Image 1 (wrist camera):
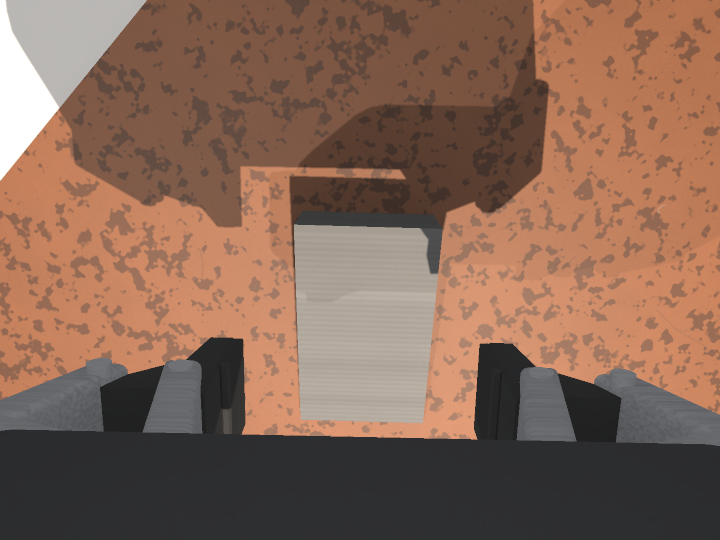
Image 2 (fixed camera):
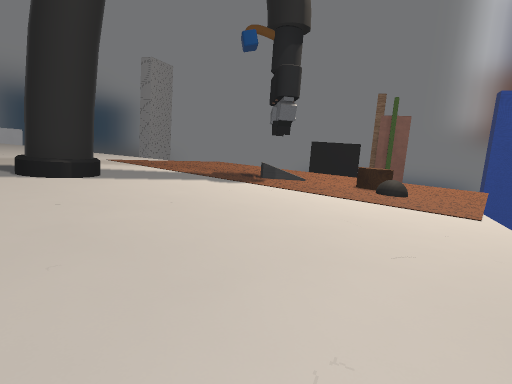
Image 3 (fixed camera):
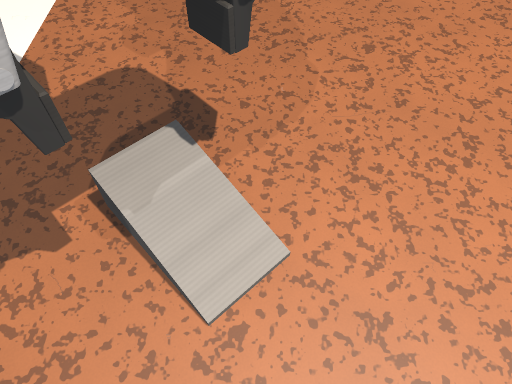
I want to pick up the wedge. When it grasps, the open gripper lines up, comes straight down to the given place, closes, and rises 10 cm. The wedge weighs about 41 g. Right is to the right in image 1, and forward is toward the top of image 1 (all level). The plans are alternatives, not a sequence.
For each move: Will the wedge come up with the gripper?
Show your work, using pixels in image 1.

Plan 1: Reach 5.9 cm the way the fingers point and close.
Open fingertips: [279, 303] and [444, 307]
Their height above the table: 1.5 cm
Way in: clear.
The fingers overlap it by 0.5 cm from their tips.
Width at the pads: 4.2 cm
Once gripped, the pads press on it head-on.
Weight: about 41 g
Center of mass: [365, 299], 0.2 cm horizontally from the middle of where it's gripped
The pads can hold that.
Answer: Yes

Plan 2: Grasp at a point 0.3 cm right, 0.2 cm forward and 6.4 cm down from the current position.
Open fingertips: [289, 292] and [451, 295]
Their height above the table: 1.0 cm
Way in: clear.
The fingers overlap it by 1.1 cm from their tips.
Width at the pads: 4.2 cm
Once gripped, the pads press on it head-on.
Weight: about 41 g
Center of mass: [365, 299], 0.3 cm horizontally from the middle of where it's gripped
The pads can hold that.
Answer: Yes
